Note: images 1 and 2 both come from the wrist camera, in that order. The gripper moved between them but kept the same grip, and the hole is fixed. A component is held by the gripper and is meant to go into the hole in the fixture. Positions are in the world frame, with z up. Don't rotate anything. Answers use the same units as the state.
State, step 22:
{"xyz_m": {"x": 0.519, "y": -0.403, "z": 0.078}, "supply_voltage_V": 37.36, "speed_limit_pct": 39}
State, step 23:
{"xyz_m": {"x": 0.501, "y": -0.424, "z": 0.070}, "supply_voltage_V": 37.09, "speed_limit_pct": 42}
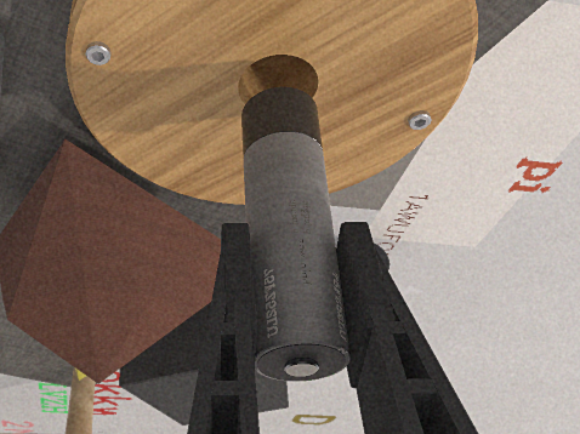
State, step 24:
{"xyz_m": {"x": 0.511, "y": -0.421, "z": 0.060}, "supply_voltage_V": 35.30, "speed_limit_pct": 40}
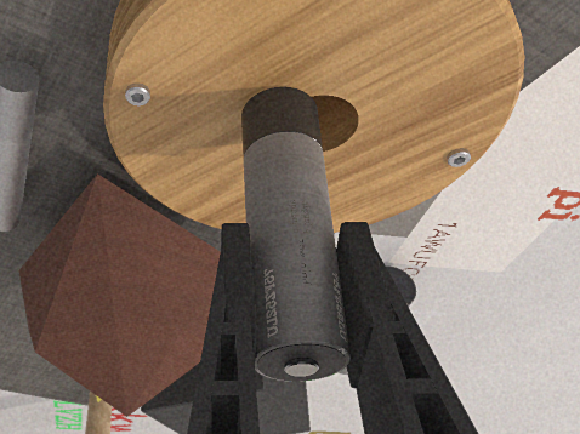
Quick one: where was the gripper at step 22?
{"x": 0.519, "y": -0.403, "z": 0.078}
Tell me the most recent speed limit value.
40%
